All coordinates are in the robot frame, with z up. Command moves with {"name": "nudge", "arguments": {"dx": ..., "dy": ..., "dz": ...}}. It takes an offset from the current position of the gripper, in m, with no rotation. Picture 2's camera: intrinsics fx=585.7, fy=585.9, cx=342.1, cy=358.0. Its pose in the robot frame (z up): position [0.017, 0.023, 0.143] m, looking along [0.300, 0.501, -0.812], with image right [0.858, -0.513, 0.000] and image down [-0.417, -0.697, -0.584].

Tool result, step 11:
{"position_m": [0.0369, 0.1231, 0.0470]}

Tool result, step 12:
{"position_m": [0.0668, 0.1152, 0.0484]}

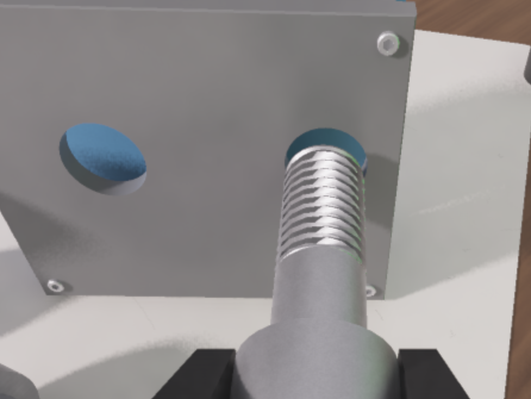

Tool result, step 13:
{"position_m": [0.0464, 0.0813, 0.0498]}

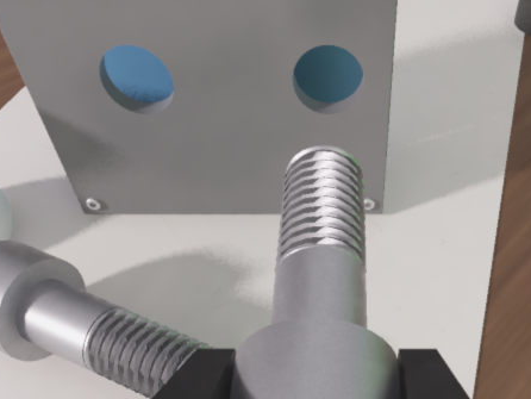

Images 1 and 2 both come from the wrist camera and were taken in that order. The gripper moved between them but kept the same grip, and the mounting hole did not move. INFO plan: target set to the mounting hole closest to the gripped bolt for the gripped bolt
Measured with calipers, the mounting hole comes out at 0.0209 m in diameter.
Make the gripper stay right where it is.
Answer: {"name": "nudge", "arguments": {"dx": 0.0000, "dy": 0.0000, "dz": 0.0000}}
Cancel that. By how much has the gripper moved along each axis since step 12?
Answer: [-0.0204, -0.0339, 0.0014]
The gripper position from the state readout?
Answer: [0.0464, 0.0813, 0.0498]
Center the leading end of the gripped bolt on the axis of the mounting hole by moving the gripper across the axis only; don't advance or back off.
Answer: {"name": "nudge", "arguments": {"dx": 0.0003, "dy": -0.0002, "dz": 0.0000}}
